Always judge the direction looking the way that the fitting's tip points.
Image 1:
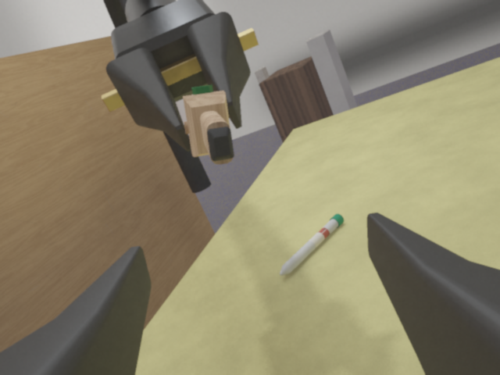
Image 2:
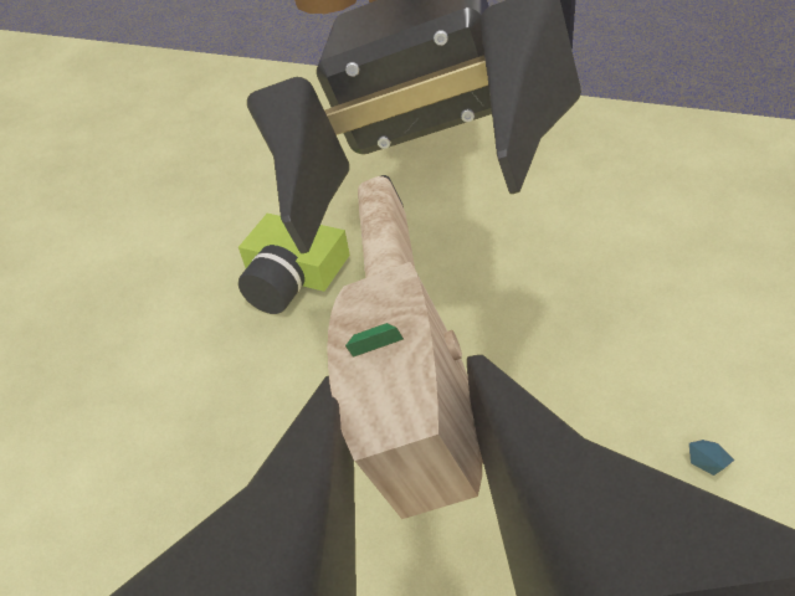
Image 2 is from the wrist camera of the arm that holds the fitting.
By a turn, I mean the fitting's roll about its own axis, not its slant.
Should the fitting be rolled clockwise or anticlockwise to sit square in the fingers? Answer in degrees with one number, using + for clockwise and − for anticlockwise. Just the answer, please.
16.1
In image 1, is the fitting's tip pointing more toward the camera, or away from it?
Toward
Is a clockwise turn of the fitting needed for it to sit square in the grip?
Yes
